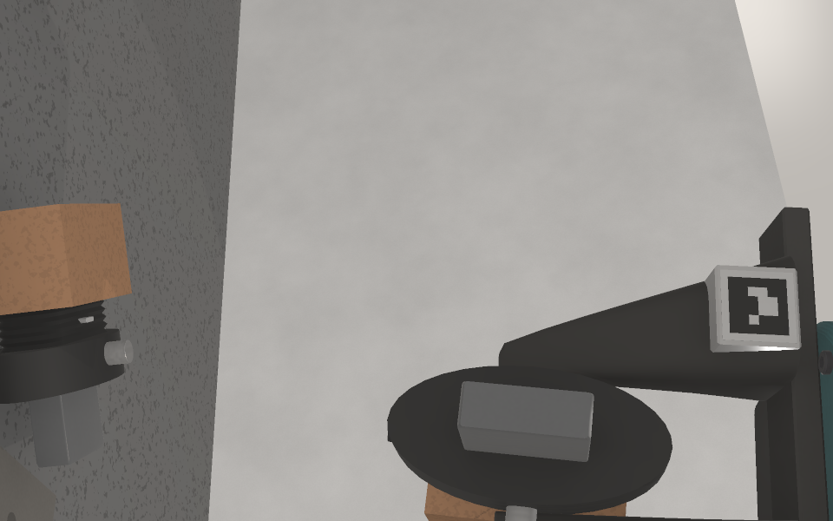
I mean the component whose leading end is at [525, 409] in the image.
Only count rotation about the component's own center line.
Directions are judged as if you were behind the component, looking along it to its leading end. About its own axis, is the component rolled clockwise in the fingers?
no
